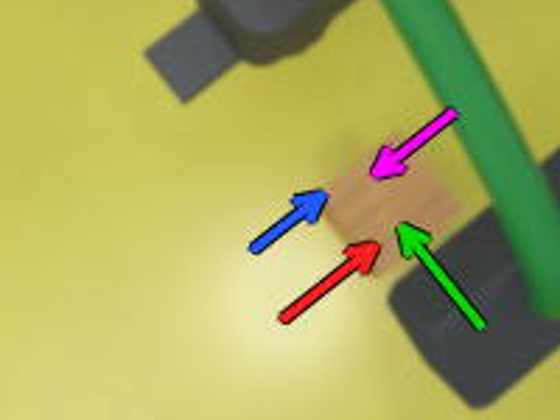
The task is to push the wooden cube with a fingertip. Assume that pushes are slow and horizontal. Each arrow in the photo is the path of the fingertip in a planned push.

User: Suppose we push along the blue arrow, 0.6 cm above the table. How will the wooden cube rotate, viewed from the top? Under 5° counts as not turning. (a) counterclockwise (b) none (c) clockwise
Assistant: c
